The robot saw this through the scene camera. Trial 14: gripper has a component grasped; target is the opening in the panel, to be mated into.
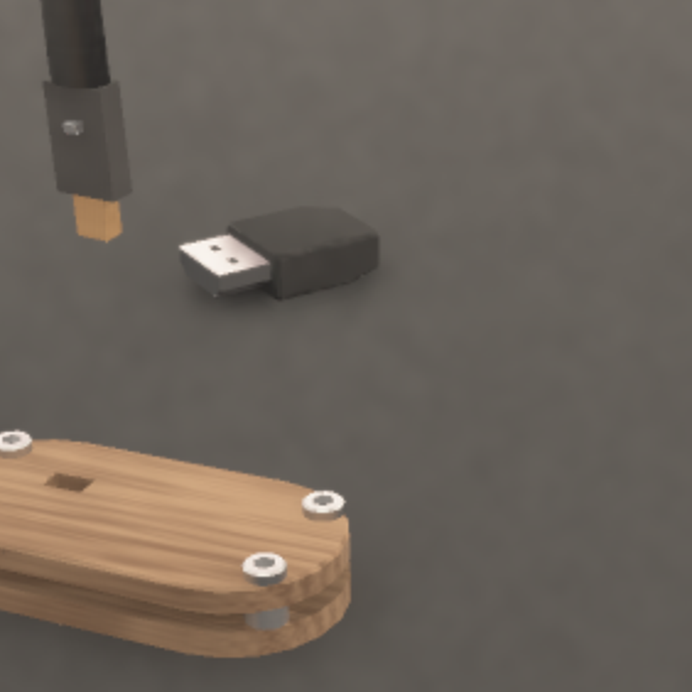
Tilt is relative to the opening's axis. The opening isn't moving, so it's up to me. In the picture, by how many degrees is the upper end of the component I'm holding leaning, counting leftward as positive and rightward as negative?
3°
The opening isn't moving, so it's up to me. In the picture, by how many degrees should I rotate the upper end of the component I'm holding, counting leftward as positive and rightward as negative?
-3°
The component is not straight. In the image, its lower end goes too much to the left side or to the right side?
right
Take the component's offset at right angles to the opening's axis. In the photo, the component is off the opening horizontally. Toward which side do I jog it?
The left side
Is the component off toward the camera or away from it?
away
